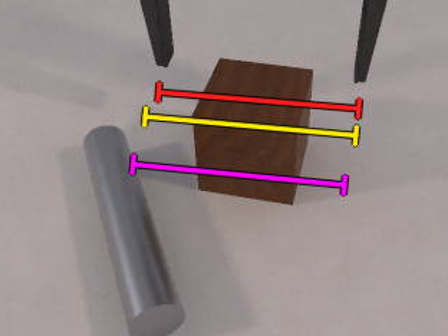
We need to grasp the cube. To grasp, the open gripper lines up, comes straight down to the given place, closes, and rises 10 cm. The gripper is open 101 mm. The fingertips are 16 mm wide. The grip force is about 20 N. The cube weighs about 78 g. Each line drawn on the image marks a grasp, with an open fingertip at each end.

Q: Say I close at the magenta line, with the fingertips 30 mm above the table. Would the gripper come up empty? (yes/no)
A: yes
